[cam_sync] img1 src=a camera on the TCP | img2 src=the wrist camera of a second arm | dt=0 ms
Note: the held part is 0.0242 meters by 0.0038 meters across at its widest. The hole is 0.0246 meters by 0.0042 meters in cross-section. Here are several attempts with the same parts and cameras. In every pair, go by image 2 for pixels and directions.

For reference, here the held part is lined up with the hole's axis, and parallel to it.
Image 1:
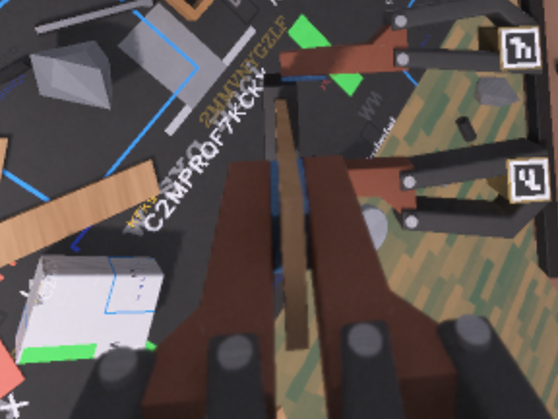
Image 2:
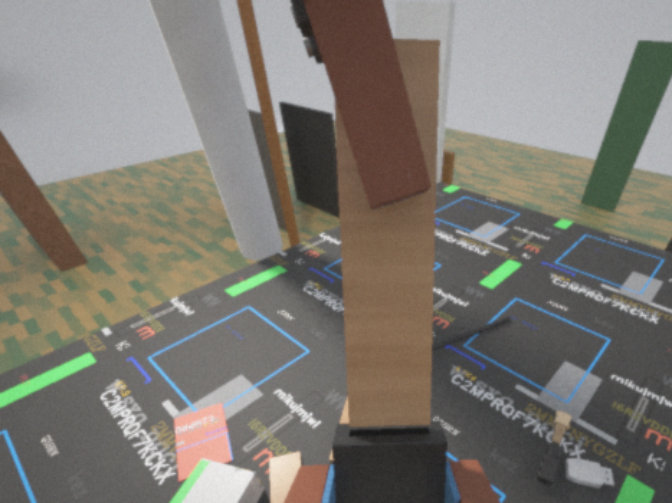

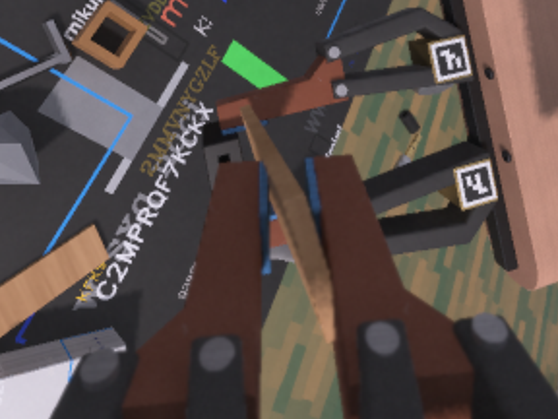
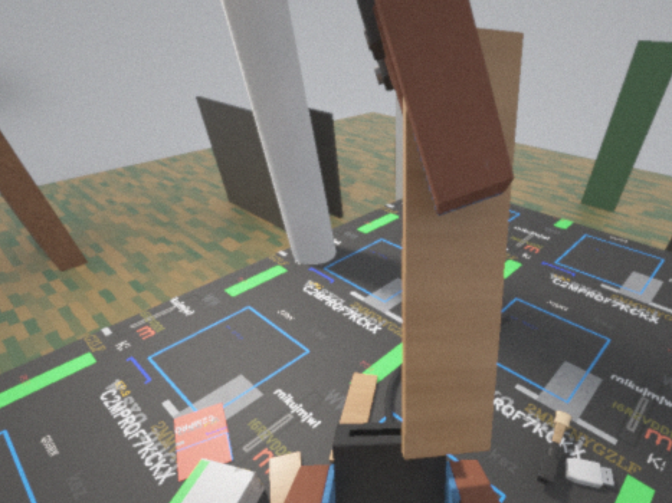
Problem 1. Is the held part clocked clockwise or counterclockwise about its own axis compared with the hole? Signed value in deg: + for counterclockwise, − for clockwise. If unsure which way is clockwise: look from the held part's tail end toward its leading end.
+7

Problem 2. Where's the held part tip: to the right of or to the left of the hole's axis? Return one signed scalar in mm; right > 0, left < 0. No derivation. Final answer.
+16.5

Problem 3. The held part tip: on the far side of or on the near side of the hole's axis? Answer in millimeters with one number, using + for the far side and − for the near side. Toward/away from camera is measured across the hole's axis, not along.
-10.0

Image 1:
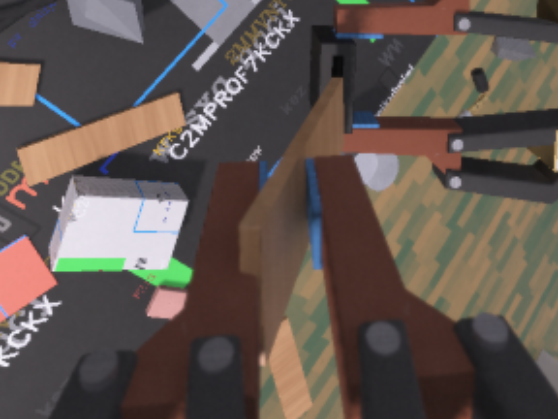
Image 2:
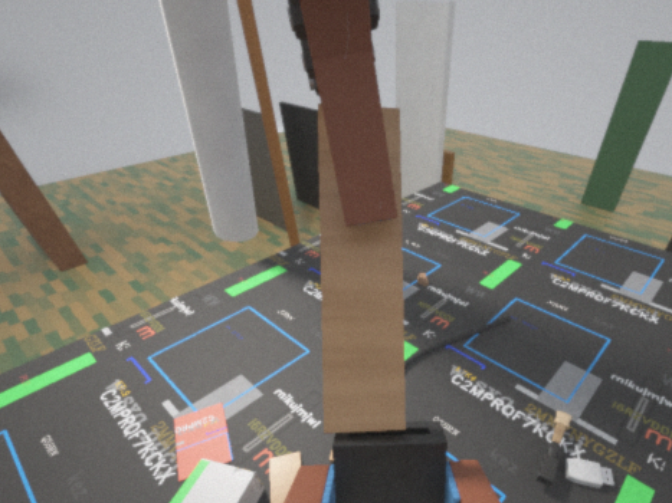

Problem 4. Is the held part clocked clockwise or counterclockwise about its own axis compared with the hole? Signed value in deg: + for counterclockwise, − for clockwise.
+3

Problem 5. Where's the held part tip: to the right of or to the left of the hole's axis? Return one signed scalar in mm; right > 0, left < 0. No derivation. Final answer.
-7.4

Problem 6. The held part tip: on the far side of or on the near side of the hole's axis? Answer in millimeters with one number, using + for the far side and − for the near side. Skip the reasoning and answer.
-0.6

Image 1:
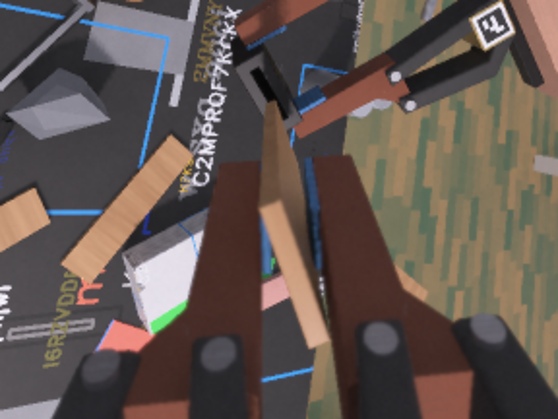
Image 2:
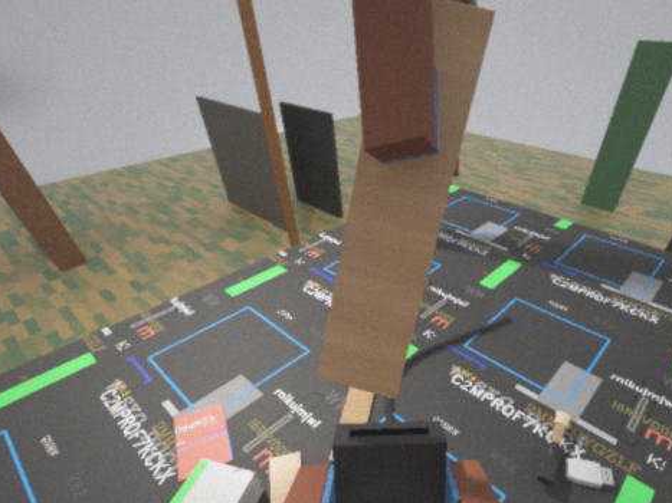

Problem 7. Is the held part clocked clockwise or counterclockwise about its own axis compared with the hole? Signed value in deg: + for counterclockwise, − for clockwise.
-9

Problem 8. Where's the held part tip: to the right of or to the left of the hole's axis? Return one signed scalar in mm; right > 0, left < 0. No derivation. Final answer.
-9.5

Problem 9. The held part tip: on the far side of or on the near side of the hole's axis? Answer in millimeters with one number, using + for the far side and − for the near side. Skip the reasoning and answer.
+2.2
